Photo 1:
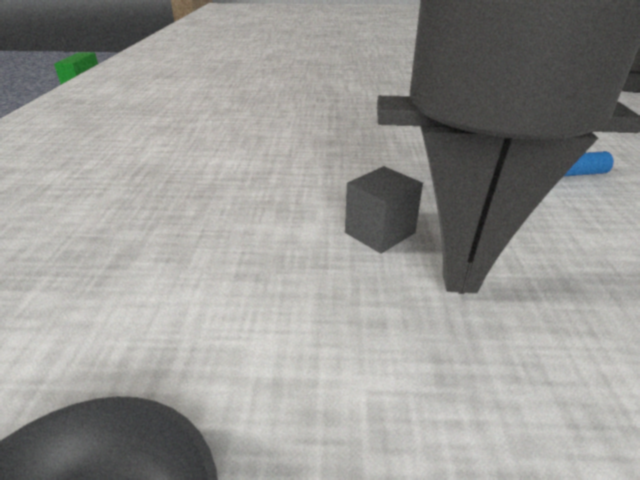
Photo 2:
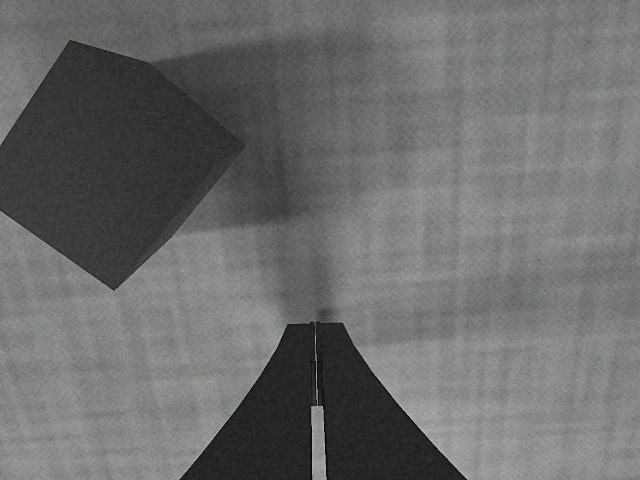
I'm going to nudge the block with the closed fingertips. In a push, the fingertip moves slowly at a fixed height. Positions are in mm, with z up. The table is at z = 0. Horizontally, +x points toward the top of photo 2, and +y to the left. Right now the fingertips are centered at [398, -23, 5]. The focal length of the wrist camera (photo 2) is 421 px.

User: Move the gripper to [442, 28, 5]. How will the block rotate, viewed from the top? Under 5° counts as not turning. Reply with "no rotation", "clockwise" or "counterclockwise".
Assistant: clockwise

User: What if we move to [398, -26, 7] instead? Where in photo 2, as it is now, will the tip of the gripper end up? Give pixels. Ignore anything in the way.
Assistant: [324, 345]
